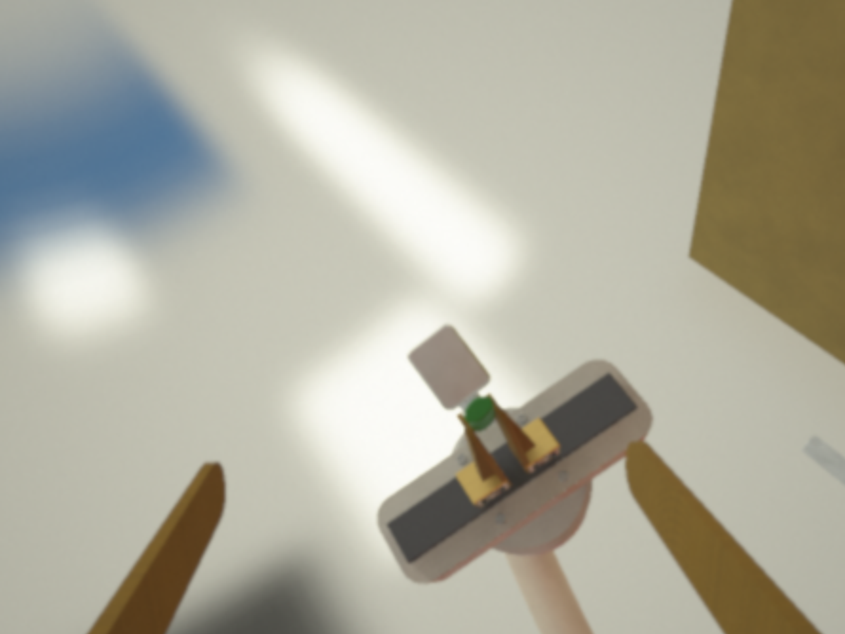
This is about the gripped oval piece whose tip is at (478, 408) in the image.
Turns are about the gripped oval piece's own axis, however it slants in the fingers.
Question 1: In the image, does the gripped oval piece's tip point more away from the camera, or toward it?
Toward
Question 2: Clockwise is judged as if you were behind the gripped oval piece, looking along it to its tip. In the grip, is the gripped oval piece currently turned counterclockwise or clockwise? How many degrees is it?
6 deg clockwise
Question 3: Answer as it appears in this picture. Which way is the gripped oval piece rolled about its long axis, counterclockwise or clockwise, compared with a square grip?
Counterclockwise
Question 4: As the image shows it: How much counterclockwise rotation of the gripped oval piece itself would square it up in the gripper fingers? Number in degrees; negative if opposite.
-6
